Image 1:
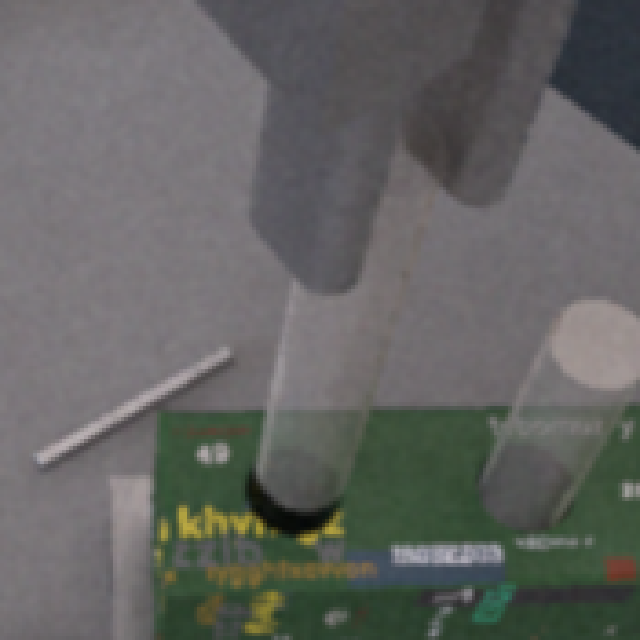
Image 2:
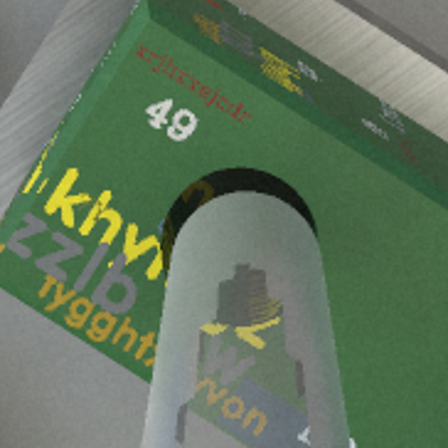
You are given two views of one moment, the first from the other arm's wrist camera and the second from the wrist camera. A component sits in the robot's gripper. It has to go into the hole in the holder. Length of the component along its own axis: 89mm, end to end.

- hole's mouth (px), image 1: (294, 491)
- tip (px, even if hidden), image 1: (302, 471)
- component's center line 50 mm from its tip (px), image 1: (342, 314)
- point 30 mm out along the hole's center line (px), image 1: (315, 408)
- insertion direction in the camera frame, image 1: [-0.07, 0.49, 0.87]
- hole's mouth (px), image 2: (239, 247)
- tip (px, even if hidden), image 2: (246, 265)
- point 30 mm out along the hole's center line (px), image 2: (238, 331)
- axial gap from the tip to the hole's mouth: 7 mm
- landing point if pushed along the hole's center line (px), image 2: (246, 247)
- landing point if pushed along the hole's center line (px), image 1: (297, 489)
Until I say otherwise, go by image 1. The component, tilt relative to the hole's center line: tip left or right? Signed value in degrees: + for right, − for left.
0
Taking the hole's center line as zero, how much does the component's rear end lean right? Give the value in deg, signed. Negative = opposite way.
0
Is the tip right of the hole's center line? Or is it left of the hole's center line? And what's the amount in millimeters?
0 mm
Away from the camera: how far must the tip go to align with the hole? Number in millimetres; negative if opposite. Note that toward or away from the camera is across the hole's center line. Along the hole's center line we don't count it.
-1
